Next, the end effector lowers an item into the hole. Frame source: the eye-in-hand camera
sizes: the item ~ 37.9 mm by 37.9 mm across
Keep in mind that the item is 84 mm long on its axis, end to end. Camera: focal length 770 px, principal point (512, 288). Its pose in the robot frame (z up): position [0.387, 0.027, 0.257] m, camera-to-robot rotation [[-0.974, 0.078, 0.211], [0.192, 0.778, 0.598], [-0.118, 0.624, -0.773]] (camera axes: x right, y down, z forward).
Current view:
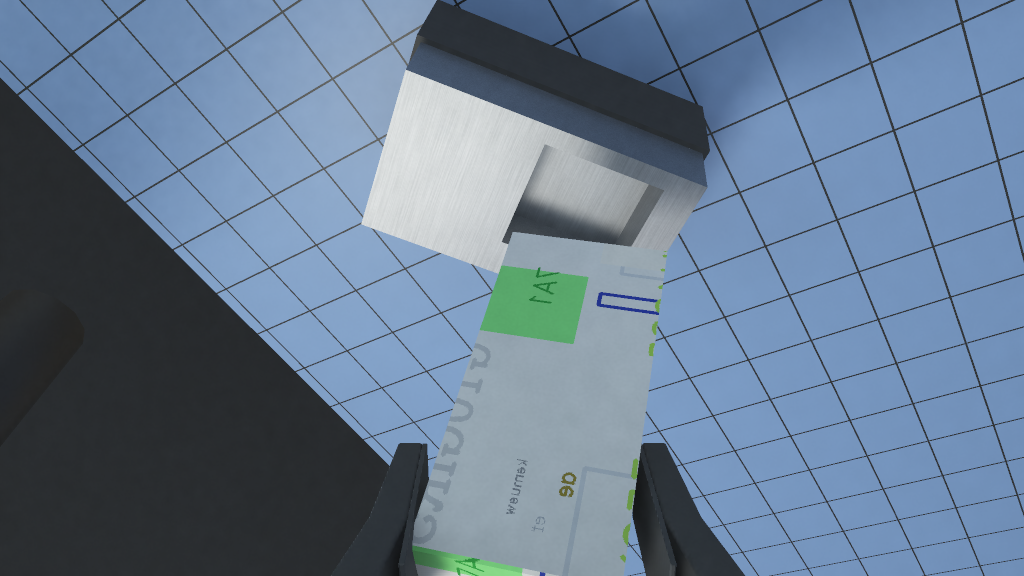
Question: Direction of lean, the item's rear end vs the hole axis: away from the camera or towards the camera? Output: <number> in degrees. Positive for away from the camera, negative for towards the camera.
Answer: +8
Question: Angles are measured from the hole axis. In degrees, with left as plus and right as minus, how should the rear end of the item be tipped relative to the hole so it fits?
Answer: -6°
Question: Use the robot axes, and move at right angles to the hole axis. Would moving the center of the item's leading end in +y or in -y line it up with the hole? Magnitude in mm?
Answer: 6.8 mm +y
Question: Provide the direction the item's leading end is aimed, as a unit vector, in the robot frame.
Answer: [-0.14, -0.12, -0.98]
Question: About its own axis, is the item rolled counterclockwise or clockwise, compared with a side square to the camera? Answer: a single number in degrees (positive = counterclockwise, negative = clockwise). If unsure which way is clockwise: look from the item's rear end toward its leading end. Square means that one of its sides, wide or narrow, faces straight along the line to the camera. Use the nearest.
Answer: +7
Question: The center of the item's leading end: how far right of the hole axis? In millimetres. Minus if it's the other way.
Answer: +3.8
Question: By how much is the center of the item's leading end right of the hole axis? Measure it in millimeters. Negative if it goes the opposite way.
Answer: +3.8
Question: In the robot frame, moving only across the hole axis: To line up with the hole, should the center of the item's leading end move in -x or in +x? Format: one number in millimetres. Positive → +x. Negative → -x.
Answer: +5.2
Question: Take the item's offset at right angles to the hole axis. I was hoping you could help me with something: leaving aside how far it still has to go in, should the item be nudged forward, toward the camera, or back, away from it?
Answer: back
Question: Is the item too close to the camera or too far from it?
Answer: Too close
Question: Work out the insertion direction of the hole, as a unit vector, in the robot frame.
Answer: [0.00, 0.00, -1.00]
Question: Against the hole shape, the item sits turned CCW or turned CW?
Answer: CCW
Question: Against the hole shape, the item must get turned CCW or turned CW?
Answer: CW
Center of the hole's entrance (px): (579, 217)
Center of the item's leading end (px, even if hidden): (586, 292)
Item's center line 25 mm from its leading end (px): (570, 367)
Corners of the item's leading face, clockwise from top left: (515, 232), (664, 251), (651, 347), (520, 327)
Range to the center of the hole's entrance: 24.5 cm
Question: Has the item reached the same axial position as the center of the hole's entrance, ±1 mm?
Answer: No
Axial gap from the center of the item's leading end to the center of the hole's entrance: 46.9 mm
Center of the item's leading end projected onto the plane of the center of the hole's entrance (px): (593, 197)
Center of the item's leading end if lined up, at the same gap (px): (570, 313)
